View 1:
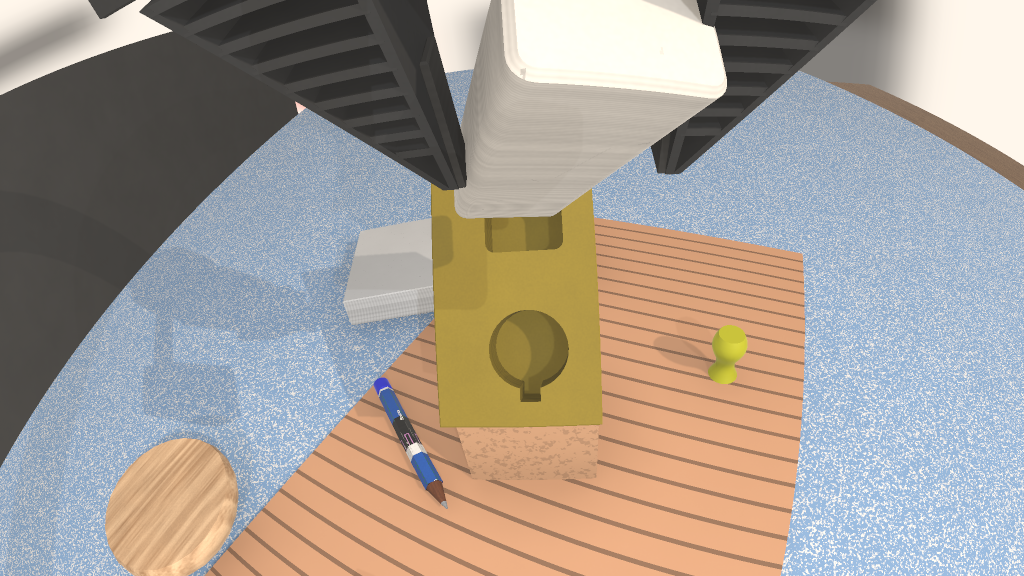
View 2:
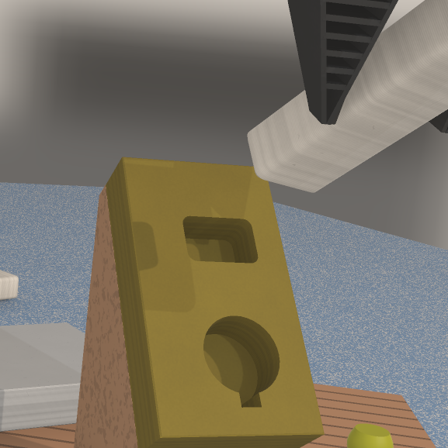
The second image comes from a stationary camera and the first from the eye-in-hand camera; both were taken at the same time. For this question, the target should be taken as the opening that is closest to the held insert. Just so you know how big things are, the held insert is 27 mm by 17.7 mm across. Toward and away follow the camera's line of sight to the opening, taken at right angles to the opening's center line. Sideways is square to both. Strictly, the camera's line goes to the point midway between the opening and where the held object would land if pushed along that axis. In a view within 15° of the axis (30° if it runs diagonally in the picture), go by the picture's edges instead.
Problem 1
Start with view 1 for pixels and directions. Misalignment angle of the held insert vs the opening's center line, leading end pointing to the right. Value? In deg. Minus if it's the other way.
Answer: -17

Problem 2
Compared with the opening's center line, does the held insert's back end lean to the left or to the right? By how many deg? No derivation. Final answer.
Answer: Right, 17°

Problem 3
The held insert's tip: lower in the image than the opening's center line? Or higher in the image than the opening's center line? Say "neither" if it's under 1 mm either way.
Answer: Higher

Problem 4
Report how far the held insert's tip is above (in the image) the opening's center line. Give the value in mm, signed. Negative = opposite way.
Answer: 2.7

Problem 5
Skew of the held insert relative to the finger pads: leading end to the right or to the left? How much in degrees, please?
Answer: Left, 17°

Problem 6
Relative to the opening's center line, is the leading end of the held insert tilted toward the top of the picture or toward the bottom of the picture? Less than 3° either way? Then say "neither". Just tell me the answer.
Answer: neither
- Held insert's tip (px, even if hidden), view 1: (506, 184)
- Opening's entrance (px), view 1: (523, 225)
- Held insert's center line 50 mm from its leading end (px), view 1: (559, 106)
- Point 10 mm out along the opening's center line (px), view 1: (520, 220)
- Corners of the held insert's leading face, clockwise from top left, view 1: (457, 156), (550, 156), (554, 212), (459, 215)
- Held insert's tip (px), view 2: (279, 163)
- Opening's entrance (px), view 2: (220, 239)
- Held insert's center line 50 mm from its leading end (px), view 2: (406, 77)
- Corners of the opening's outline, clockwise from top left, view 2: (181, 215), (250, 219), (259, 263), (189, 260)
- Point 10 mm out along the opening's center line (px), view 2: (231, 226)
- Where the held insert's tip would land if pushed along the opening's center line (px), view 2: (219, 232)
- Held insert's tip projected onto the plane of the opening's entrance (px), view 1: (523, 217)

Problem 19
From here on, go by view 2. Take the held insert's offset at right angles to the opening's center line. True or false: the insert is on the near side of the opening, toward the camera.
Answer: False
